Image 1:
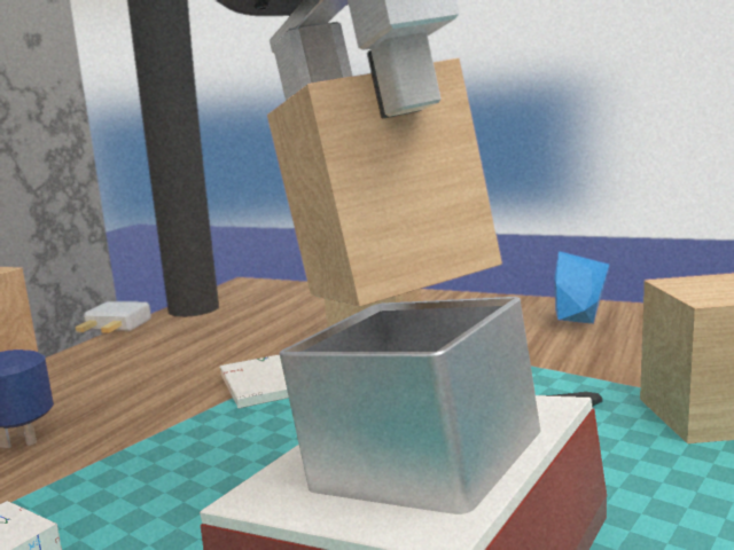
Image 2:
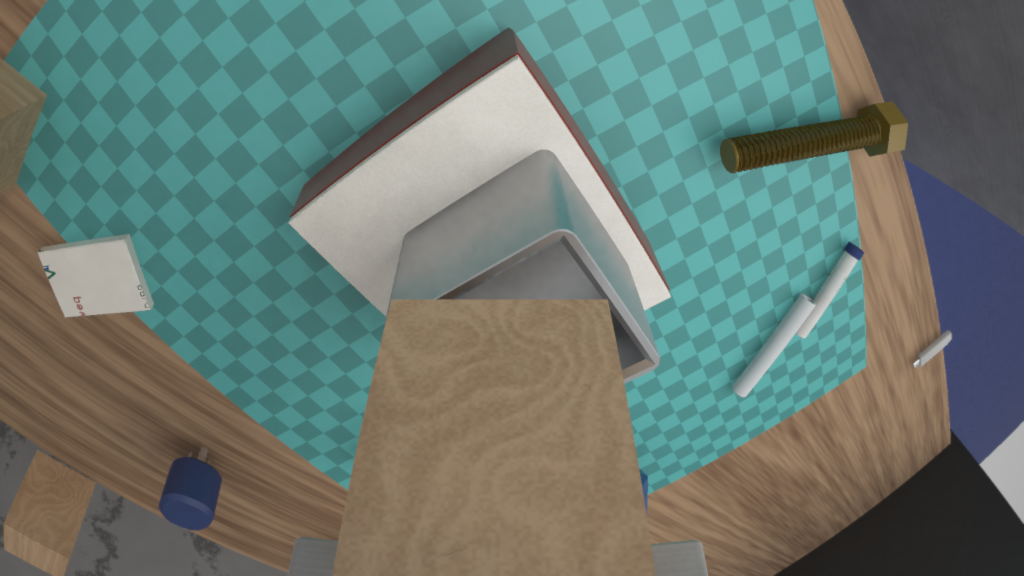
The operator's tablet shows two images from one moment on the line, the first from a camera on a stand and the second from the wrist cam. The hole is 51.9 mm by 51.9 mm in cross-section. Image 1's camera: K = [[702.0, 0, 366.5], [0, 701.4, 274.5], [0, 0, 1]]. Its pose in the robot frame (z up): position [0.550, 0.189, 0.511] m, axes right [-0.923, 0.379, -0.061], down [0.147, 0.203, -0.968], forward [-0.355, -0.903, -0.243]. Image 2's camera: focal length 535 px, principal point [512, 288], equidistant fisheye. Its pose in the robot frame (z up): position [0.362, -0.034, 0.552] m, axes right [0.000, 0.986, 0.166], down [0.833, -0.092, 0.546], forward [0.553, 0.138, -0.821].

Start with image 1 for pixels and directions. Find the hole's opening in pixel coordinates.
[402, 324]

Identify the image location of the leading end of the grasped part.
[400, 281]

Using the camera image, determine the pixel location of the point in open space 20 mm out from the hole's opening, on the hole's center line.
[391, 264]

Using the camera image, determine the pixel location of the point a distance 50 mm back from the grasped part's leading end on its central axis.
[367, 134]

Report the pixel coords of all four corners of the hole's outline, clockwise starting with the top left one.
[292, 349], [379, 305], [507, 299], [433, 349]

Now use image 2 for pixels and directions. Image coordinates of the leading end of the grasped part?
[500, 371]

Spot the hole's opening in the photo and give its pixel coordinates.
[528, 351]

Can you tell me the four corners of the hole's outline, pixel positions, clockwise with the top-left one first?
[398, 335], [561, 244], [647, 363], [503, 428]

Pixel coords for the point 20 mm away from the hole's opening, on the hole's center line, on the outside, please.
[532, 406]

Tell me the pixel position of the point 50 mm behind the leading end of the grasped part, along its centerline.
[497, 554]

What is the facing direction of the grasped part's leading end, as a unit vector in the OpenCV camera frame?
[0.00, -0.64, 0.77]

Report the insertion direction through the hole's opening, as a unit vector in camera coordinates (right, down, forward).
[-0.04, -0.62, 0.78]

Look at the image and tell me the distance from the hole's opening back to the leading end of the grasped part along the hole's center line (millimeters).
12.5 mm

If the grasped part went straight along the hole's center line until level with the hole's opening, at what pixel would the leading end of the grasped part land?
[499, 337]

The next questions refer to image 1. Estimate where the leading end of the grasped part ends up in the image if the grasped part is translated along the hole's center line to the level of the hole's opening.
[407, 316]

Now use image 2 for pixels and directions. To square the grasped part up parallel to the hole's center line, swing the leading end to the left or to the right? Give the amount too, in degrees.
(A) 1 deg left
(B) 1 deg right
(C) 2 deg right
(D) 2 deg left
D

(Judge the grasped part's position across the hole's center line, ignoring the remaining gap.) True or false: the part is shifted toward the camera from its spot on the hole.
True

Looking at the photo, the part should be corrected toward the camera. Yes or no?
No

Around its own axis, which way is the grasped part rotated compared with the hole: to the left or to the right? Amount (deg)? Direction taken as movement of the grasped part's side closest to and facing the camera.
Right, 34 deg

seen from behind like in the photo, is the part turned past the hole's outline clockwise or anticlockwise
clockwise

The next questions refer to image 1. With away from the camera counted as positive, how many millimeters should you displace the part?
-9.6 mm

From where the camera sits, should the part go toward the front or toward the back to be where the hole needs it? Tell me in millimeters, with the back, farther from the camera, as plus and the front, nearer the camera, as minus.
-9.6 mm

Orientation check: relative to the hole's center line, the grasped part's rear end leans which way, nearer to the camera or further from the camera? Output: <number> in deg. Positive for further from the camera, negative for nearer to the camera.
+2

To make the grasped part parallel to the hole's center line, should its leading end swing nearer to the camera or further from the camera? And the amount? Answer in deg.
Further, 2 deg
